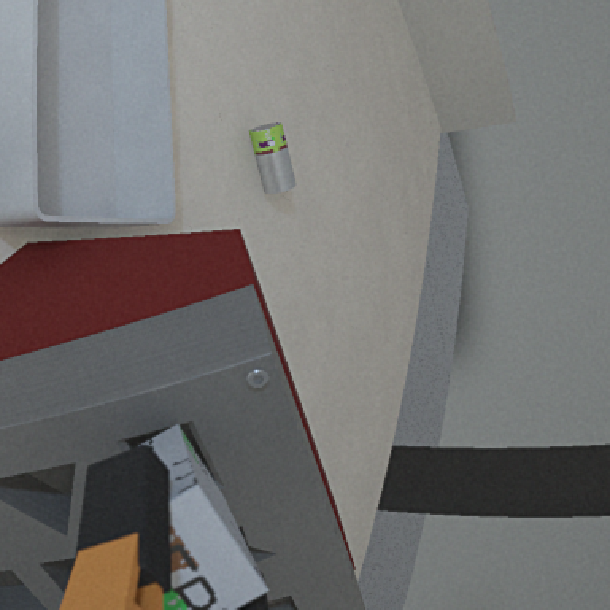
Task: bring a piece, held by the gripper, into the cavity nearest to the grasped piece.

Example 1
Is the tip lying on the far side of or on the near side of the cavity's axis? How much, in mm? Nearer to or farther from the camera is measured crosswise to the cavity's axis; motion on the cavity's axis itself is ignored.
4.8 mm to the near side
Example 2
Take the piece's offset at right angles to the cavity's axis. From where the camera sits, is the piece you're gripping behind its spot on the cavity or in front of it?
In front
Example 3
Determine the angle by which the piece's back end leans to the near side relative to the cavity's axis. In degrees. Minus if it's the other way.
32
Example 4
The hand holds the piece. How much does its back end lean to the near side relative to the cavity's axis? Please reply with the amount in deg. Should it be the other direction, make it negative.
32
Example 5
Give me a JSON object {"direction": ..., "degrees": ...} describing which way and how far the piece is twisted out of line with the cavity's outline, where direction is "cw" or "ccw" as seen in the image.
{"direction": "ccw", "degrees": 9}
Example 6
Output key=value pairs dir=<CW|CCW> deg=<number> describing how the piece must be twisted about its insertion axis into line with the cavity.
dir=CW deg=9
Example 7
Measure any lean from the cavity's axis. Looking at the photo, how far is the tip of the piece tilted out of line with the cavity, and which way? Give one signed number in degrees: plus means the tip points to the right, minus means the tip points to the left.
-2°
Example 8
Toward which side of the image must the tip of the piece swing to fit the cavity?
Right
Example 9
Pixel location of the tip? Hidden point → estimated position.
[172, 475]
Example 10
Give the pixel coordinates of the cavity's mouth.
[171, 466]
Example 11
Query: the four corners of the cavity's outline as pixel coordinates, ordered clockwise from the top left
[124, 444], [187, 427], [216, 485], [157, 500]
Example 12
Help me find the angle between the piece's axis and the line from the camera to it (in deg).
14
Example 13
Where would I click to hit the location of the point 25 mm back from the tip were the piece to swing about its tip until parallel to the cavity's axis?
[174, 547]
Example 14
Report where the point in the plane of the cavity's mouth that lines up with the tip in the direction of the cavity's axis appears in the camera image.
[172, 454]
